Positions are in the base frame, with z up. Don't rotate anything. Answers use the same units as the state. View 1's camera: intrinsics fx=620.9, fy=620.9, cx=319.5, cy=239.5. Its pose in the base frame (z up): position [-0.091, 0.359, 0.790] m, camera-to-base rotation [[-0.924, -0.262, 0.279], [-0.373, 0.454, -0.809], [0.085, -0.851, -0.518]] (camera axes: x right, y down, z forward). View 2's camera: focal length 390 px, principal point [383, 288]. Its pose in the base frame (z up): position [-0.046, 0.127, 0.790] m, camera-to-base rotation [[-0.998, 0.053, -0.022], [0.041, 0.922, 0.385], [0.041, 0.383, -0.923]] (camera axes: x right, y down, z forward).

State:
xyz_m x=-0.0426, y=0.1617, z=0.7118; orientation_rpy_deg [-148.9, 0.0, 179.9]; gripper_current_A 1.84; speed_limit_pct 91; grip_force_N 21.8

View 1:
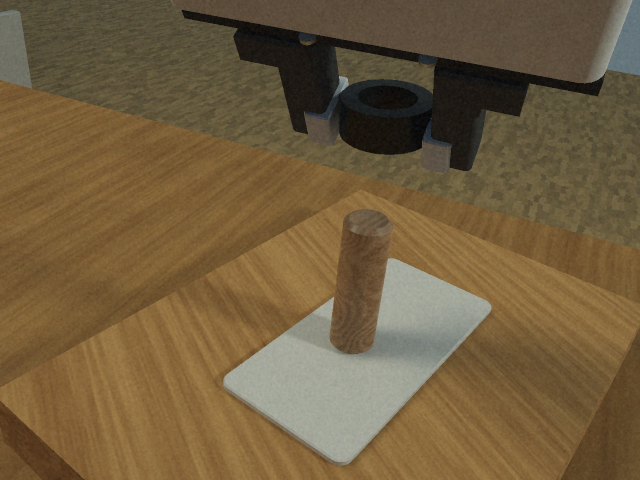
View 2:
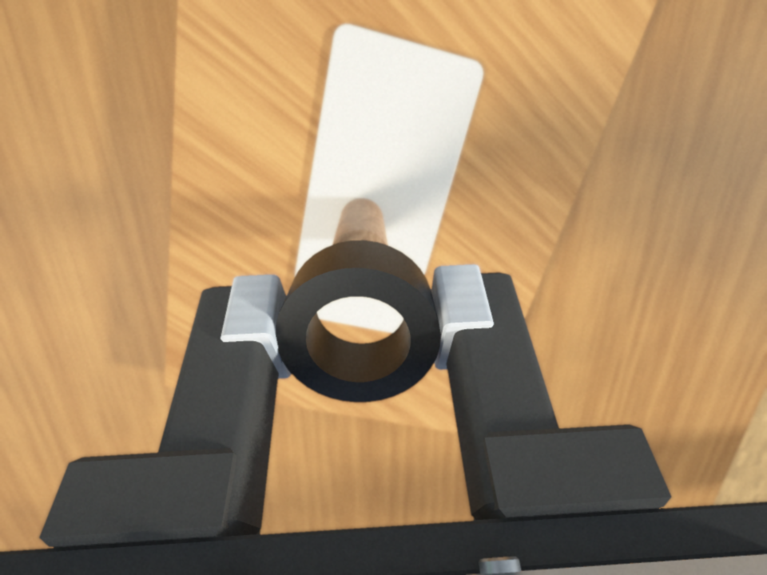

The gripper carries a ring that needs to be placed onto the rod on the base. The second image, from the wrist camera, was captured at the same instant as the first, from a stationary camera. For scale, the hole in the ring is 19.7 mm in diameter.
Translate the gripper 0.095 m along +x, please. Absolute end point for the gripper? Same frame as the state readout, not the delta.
x=0.0524, y=0.1617, z=0.7118
